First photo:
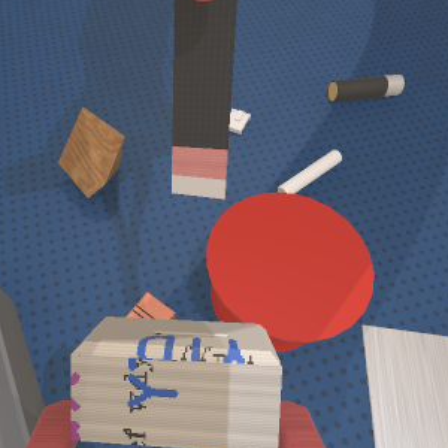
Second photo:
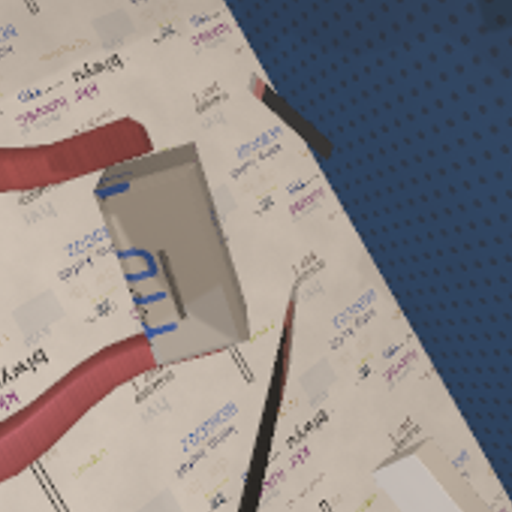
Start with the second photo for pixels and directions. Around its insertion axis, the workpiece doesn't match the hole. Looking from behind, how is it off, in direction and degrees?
Clockwise by 20.1°

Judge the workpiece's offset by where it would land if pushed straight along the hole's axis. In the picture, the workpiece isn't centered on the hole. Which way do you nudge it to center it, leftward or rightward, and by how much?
Leftward, 17.0 mm

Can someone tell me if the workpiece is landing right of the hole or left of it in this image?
It's landing right of it.

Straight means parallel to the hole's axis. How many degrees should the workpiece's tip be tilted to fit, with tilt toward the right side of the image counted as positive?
-13.4°

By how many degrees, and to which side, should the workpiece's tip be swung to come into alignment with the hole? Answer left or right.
13.4 degrees, left

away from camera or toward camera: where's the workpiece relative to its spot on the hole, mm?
toward camera, 4.0 mm

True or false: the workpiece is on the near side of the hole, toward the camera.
True

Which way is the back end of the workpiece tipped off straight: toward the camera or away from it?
The back end is tipped away from the camera.

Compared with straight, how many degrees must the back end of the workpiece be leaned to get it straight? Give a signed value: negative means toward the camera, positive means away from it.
-4.1°
